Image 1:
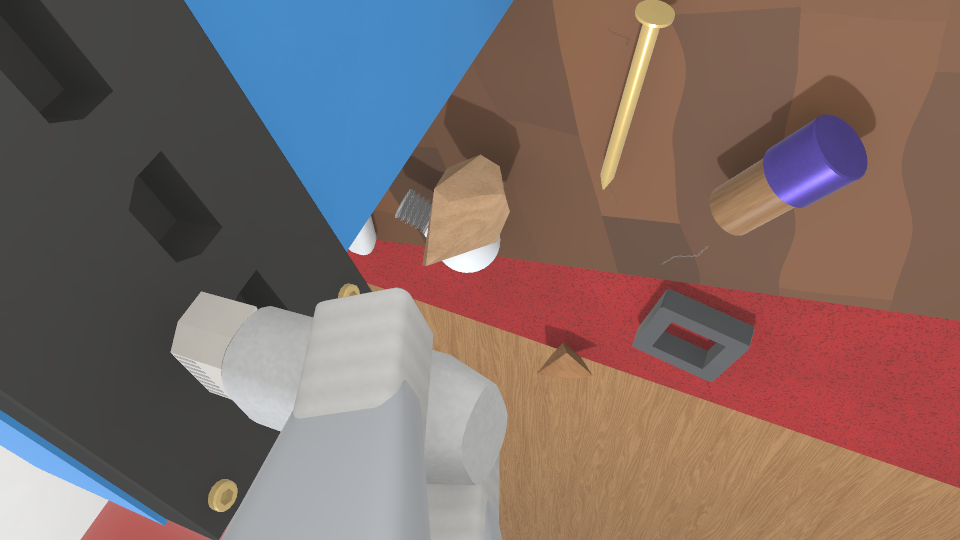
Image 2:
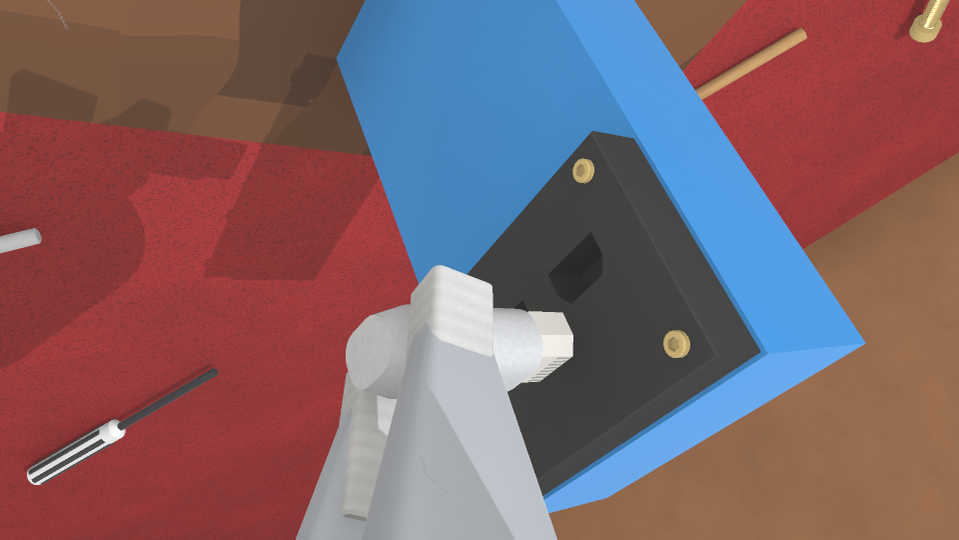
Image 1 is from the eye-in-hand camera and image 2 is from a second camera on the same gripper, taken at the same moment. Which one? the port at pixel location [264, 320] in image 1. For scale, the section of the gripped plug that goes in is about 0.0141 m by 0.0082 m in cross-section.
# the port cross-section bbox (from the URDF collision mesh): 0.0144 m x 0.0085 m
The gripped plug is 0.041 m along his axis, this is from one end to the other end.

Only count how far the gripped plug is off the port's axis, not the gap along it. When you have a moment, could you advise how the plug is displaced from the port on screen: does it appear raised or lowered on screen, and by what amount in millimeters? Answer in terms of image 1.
Lowered, 5.6 mm
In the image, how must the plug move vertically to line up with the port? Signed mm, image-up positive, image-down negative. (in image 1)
+5.6 mm
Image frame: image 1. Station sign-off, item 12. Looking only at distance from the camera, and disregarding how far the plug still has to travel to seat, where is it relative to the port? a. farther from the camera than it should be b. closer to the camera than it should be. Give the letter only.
b
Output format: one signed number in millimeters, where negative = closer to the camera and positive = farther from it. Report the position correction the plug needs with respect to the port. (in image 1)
14.3
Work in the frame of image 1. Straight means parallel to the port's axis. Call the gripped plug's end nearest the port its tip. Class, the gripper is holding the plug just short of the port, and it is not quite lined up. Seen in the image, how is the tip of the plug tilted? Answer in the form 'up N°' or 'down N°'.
up 2°
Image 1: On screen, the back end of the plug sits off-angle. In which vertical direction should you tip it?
Up
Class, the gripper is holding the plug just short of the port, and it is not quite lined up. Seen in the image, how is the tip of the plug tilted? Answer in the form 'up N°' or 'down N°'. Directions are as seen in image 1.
up 2°
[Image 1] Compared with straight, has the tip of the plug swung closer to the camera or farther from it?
closer
